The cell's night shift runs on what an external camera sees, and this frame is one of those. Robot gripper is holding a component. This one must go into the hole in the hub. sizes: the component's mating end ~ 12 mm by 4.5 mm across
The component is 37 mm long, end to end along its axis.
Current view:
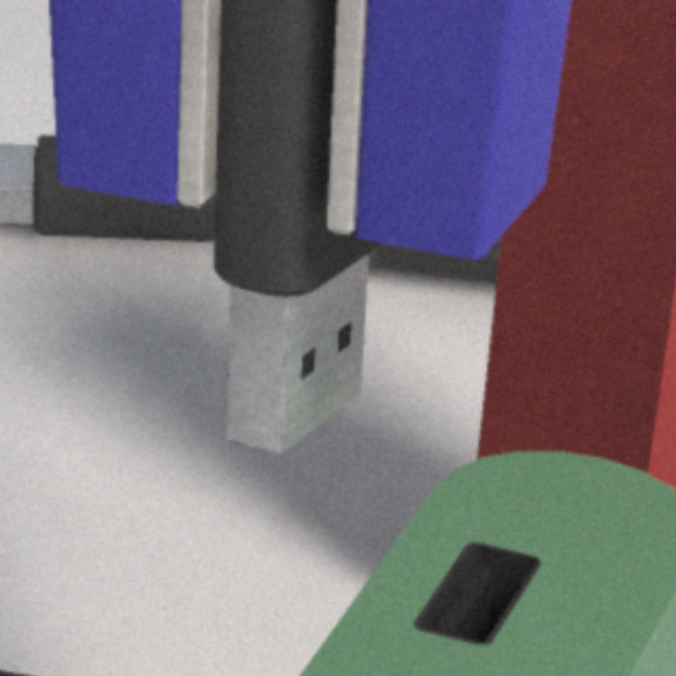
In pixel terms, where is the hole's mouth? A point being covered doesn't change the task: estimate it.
(478, 592)
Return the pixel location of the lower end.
(294, 417)
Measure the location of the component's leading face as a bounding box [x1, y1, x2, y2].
[223, 379, 362, 457]
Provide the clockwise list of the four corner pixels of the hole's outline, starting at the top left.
(472, 544), (537, 560), (484, 644), (417, 626)
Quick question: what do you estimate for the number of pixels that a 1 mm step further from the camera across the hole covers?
7.4
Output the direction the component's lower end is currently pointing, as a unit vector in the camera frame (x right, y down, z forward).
[-0.05, 0.85, 0.52]
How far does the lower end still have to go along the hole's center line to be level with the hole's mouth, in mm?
9.1 mm
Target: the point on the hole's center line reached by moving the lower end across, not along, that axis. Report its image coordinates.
(491, 479)
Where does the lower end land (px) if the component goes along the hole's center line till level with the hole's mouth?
(286, 529)
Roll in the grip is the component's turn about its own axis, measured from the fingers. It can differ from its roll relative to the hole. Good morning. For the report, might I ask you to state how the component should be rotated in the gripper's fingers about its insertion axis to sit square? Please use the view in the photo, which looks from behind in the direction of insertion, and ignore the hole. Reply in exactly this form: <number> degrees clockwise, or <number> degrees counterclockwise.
8.3 degrees counterclockwise
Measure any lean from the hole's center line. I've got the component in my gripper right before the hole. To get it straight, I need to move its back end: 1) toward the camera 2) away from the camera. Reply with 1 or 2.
1
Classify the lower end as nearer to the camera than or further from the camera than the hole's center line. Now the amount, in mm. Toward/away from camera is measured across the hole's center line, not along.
Further, 6.2 mm
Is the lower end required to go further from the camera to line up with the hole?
No
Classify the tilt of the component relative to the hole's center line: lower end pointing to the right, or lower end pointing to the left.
Right
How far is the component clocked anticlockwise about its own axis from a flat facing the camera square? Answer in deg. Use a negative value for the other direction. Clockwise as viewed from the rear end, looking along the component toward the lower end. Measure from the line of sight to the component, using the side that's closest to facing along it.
-27.7
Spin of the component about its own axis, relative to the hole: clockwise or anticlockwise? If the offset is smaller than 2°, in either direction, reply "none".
Clockwise
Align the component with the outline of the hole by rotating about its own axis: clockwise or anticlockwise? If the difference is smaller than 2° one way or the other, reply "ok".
Anticlockwise
